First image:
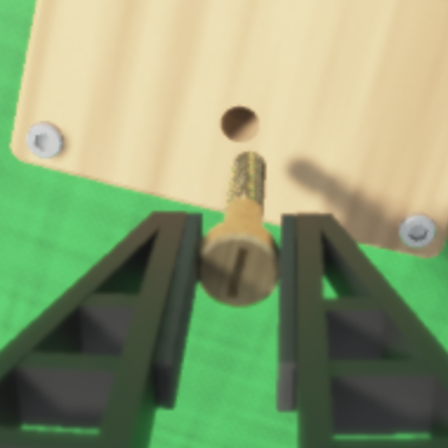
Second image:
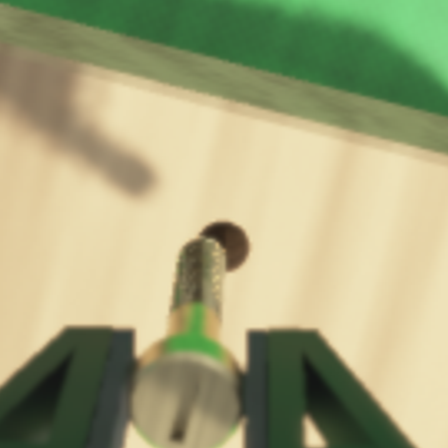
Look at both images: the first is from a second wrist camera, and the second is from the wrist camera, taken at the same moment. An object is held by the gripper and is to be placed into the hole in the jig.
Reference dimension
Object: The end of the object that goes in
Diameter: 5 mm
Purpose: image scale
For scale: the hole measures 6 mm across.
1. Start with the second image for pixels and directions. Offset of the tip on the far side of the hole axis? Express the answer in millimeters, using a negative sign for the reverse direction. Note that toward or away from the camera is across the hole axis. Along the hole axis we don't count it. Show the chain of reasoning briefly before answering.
The second image: tip at (201, 259), hole at (222, 247)
The first image: tip at (249, 166), hole at (240, 124)
Let g be the gap along the axis, d the offset away from the second image's camera, and s the offset to the right in the second image
s ≈ -2.1 mm
In the second image it looks 1.4 mm out along the axis: 0.27 g + 0.96 d + 0.02 s = 1.4
In the first image it looks 5.8 mm out along the axis: 0.38 g - 0.92 d + 0.03 s = 5.8
Solving: g = 11.3 mm, d = -1.7 mm
So: -1.7
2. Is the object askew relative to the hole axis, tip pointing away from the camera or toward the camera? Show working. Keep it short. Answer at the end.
Tip at (201, 259)
30 mm back along its center line: (187, 383)
If it were straight, that would be at (189, 359)
The difference has a component of 23.5 px away from the camera
At about 11.24 px/mm, that's 23.5 / 11.24 = 2.1 mm
Its back end leans asin(2.1 / 30) = 4° that way, so its tip points toward the camera
So: Toward
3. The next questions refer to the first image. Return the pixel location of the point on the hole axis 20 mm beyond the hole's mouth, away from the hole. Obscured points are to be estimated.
(232, 180)
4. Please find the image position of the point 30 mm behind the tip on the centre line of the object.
(239, 255)
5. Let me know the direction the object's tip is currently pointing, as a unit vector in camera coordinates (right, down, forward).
[0.01, -0.20, 0.98]
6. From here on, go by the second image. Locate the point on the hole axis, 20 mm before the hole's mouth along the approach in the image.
(218, 302)
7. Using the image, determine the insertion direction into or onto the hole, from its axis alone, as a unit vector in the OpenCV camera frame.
[0.00, -0.13, 0.99]
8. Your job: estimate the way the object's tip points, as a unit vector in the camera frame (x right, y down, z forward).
[0.01, -0.20, 0.98]
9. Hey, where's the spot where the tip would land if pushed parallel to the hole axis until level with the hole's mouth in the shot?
(205, 230)
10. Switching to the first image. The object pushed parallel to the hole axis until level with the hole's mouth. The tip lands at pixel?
(252, 135)
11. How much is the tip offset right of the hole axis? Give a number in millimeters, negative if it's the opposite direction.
2.1
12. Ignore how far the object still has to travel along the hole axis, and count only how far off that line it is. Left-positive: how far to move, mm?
2.1 mm
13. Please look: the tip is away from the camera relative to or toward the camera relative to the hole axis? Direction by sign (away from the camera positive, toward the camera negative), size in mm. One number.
1.6
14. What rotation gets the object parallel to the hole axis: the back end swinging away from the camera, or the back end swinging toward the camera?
Away
